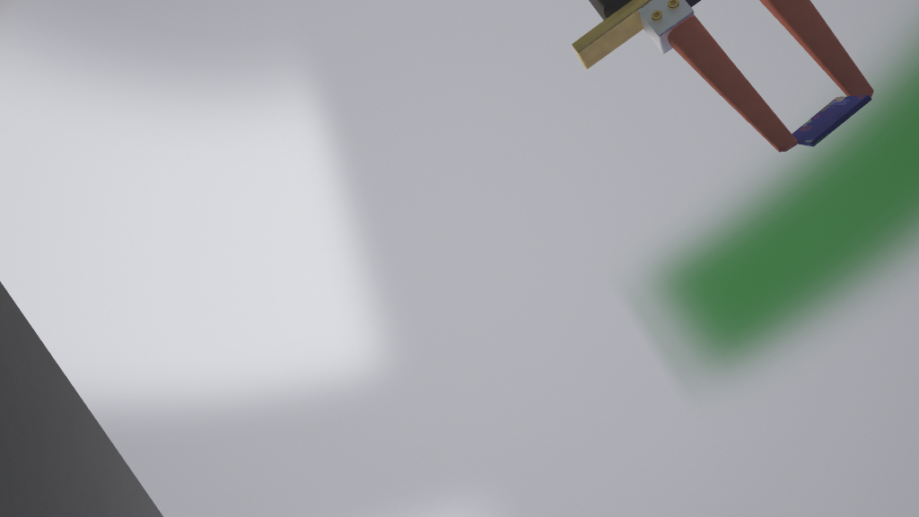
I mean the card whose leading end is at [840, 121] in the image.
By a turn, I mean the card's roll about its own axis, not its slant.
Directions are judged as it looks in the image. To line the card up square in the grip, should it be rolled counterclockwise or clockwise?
Clockwise
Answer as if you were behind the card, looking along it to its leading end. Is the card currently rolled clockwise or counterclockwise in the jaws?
Clockwise
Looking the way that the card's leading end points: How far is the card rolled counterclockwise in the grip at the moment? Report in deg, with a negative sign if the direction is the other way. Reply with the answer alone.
-9
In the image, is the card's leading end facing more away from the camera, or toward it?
Toward
